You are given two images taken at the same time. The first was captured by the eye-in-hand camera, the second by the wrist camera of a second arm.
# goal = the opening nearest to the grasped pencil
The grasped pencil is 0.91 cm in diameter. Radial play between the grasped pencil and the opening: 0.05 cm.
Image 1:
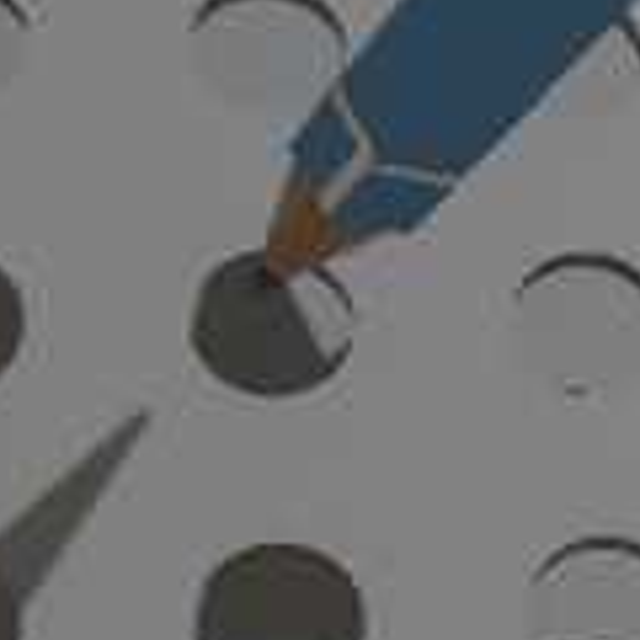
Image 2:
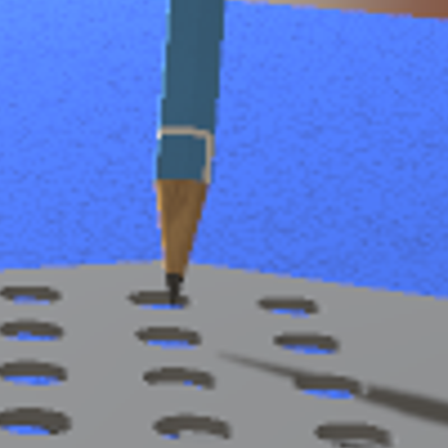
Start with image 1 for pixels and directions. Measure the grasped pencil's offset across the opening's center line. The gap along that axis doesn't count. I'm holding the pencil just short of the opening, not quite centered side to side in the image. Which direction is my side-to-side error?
Leftward.

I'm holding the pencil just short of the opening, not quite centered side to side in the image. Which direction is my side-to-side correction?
Rightward.

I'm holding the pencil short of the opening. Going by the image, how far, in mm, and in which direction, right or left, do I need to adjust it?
0.7 mm, right

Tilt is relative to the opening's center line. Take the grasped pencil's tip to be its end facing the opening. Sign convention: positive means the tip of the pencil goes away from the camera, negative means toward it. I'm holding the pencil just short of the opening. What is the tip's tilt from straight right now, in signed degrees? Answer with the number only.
3

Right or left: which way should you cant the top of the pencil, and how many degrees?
Left, 21 degrees
